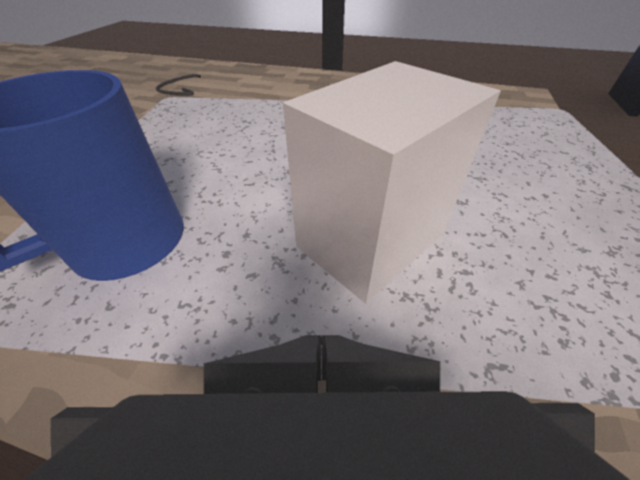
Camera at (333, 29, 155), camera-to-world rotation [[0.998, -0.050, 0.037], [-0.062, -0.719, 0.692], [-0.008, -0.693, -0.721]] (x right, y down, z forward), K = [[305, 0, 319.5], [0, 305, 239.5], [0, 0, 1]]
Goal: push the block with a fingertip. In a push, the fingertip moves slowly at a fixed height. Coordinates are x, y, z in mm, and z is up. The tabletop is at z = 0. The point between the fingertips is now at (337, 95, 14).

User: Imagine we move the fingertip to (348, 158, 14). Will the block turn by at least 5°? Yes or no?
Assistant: Yes

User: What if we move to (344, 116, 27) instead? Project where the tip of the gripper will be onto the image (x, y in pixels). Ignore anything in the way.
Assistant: (331, 292)
